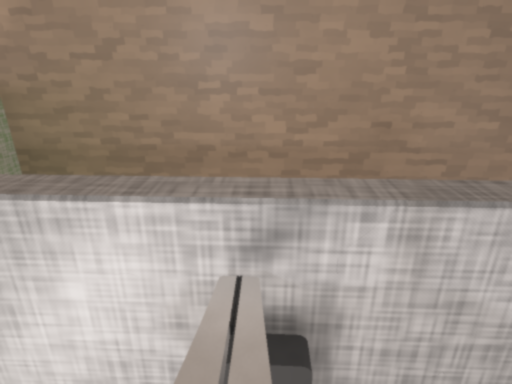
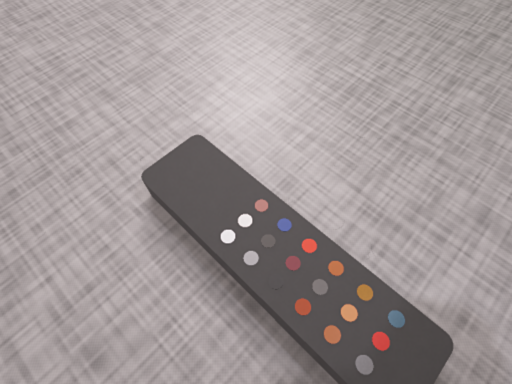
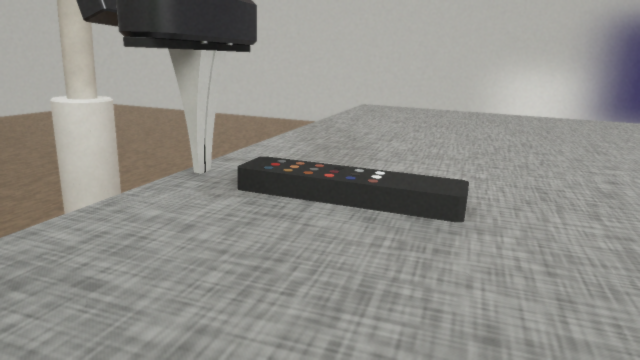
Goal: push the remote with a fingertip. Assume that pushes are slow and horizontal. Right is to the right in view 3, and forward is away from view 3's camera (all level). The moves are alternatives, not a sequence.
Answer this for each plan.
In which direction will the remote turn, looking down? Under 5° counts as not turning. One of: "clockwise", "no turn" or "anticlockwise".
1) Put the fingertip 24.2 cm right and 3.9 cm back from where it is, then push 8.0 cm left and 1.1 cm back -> clockwise
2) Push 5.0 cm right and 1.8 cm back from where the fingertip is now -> no turn
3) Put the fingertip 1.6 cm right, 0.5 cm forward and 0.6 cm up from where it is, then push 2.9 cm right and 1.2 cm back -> no turn
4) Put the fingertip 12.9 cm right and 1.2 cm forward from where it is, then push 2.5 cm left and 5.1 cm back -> anticlockwise
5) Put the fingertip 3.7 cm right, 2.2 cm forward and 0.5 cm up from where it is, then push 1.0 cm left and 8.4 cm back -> anticlockwise
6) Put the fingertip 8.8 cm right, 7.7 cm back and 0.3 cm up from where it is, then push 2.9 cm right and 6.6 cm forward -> clockwise
